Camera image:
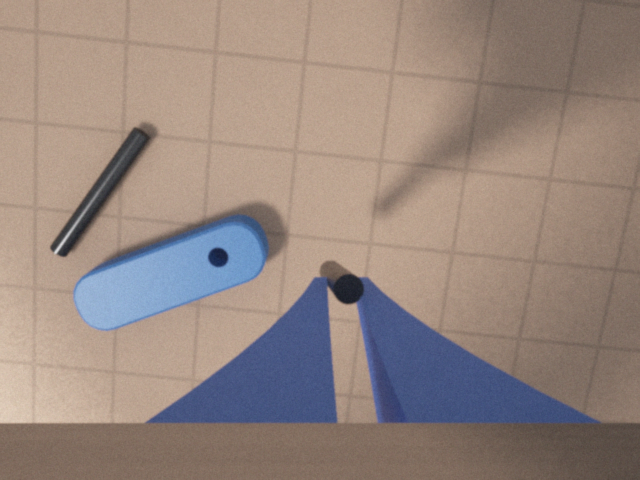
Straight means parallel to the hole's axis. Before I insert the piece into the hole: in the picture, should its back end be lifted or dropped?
Dropped
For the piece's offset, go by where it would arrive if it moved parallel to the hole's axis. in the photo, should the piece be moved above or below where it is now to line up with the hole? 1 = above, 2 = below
2
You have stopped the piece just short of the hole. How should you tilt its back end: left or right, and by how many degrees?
Left, 3°
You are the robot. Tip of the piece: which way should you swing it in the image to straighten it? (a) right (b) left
a
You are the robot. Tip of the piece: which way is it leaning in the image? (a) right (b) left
b
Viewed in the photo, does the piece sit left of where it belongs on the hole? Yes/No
No
